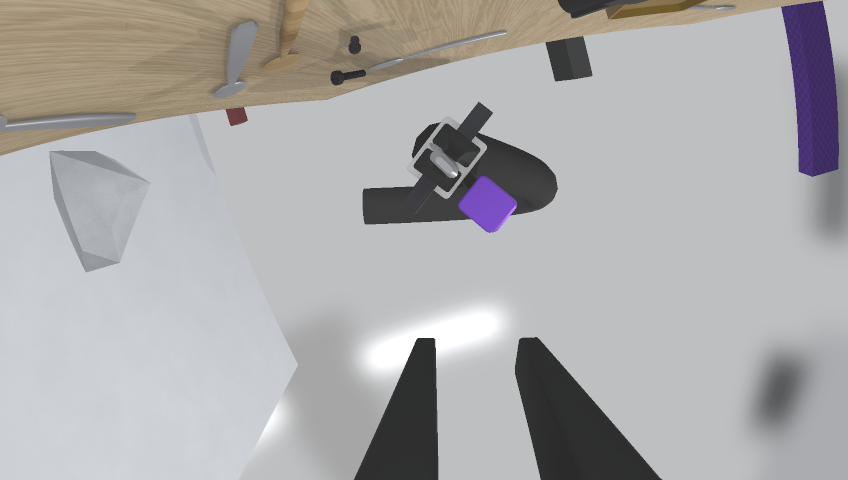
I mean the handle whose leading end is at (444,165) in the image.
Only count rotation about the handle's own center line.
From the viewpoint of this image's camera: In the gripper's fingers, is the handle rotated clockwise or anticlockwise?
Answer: clockwise
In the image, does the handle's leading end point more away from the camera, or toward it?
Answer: toward
